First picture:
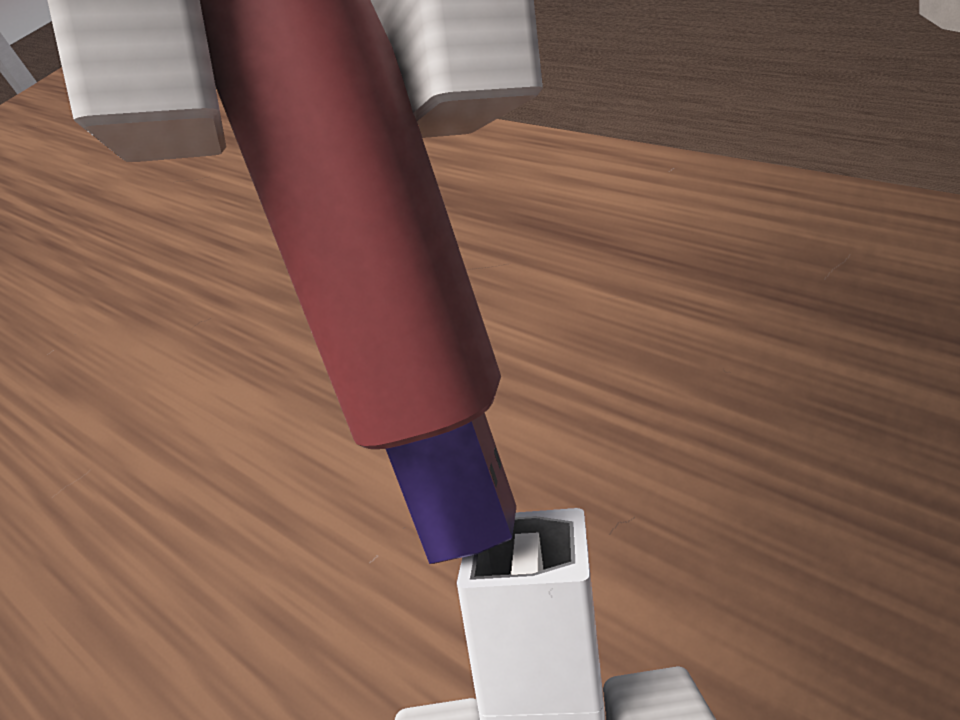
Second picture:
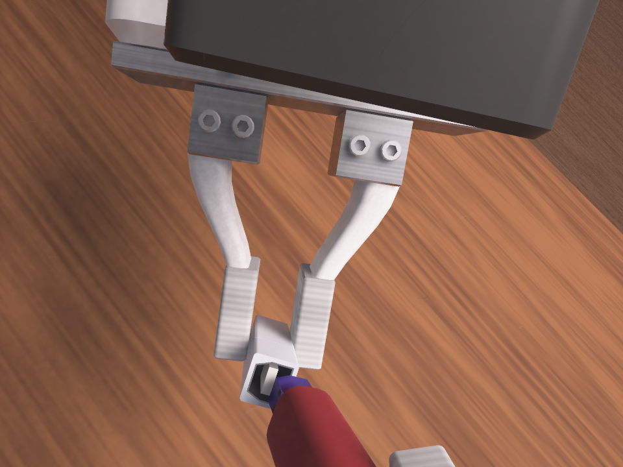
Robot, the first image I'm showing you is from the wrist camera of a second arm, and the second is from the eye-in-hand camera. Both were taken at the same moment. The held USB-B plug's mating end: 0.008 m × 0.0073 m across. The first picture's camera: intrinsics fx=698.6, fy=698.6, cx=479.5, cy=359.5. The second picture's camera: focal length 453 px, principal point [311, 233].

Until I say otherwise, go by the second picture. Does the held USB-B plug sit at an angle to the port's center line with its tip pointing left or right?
Left

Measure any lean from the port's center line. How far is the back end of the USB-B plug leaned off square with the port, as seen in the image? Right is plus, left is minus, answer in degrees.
8.7°

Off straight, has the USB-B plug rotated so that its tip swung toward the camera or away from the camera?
Toward the camera

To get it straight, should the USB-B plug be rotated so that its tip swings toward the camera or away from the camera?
Away from the camera

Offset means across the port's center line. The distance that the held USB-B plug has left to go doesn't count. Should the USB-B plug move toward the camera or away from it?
toward

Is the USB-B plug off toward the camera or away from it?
away

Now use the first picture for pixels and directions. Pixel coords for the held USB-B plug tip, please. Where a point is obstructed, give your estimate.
[476, 532]

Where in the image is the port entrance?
[524, 544]

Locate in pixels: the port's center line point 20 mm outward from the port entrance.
[495, 327]

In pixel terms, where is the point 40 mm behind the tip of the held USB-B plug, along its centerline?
[313, 80]

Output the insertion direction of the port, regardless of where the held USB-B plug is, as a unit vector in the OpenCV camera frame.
[0.14, 0.95, 0.29]

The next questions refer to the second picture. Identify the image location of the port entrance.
[269, 382]

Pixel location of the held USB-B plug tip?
[286, 391]

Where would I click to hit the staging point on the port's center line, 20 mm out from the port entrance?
[272, 422]

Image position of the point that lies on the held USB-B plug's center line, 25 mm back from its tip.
[318, 458]

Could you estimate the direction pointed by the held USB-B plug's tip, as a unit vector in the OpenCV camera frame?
[-0.27, -0.14, 0.95]

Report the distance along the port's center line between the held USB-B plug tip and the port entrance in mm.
1.2 mm

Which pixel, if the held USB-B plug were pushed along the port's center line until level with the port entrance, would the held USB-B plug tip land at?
[286, 389]

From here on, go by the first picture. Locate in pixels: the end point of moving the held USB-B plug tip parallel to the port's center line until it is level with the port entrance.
[478, 544]
